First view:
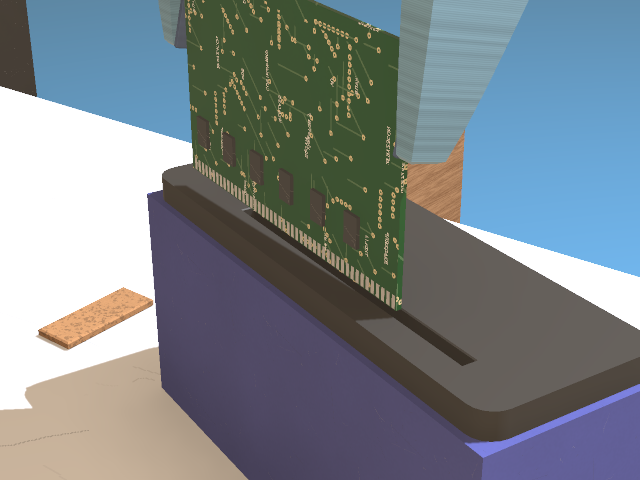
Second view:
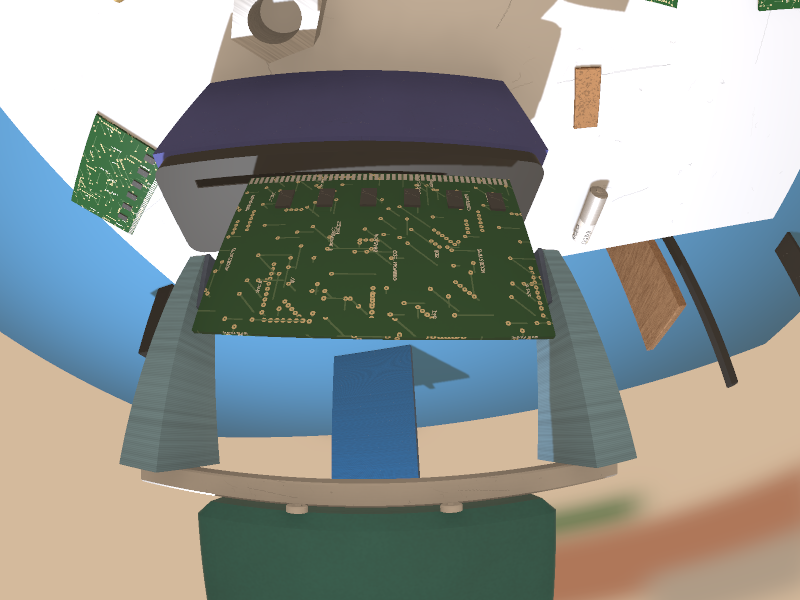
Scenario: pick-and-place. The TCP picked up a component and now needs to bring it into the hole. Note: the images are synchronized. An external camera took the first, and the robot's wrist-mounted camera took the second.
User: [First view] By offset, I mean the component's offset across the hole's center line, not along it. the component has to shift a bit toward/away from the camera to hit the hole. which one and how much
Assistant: toward, 18.2 mm
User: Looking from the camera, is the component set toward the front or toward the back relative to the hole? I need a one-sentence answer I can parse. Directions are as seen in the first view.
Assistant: It is set toward the back.
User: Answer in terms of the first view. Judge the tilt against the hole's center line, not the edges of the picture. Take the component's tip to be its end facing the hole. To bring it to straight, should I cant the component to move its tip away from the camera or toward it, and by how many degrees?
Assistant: Tip toward the camera, 3°
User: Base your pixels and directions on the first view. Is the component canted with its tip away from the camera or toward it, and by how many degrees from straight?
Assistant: Tip away from the camera, 3°
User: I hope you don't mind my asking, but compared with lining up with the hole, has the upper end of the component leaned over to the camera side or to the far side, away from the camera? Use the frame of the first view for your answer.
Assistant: Camera side
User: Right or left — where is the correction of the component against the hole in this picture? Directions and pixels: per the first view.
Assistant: Right
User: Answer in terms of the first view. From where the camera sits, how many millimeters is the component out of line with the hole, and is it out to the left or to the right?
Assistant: 14.9 mm, to the left
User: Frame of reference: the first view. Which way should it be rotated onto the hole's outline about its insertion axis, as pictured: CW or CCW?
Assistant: CW
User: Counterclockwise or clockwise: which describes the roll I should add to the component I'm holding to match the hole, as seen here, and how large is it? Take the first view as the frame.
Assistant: Clockwise, 2°.
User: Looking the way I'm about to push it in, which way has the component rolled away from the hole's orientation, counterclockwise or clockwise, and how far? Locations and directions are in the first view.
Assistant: Counterclockwise, 2°.
